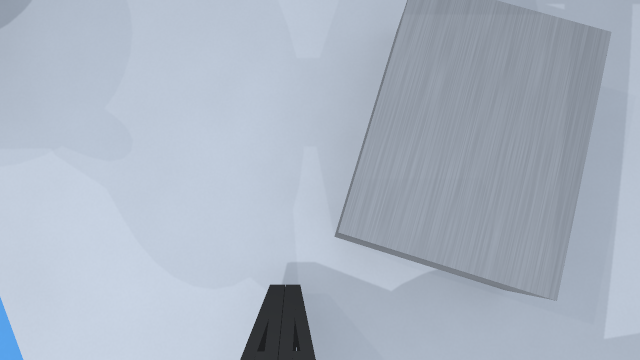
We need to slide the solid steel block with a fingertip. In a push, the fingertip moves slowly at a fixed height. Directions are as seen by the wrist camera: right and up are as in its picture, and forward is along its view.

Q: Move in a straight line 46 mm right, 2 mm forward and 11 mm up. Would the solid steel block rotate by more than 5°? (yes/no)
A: yes
